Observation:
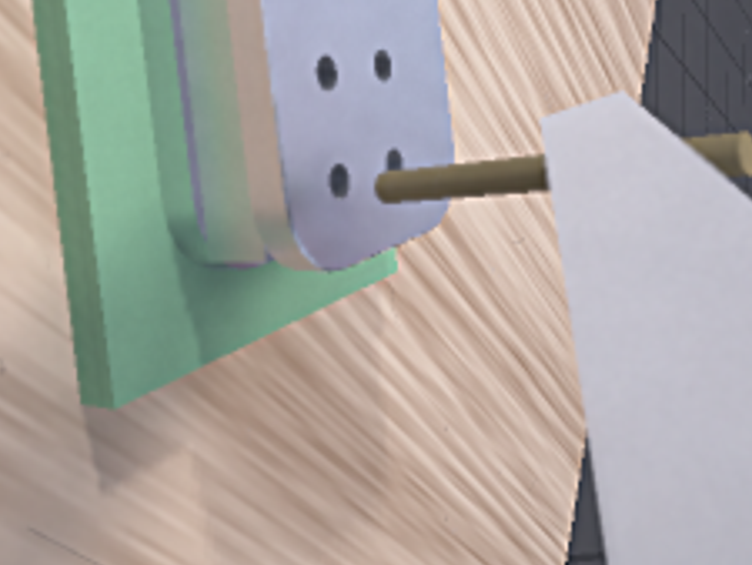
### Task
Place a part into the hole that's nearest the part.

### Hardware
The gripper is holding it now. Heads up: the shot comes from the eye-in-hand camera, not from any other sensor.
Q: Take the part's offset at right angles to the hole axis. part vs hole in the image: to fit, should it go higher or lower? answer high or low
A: high
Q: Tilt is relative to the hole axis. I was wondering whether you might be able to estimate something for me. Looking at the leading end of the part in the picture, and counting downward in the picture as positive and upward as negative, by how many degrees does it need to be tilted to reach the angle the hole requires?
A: -3°
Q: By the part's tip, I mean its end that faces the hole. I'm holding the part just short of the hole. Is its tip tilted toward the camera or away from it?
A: Away from the camera.
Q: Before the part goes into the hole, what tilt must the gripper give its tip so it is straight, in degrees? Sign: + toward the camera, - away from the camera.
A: +10°
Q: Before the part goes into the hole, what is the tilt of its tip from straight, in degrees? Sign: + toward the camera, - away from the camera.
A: -10°
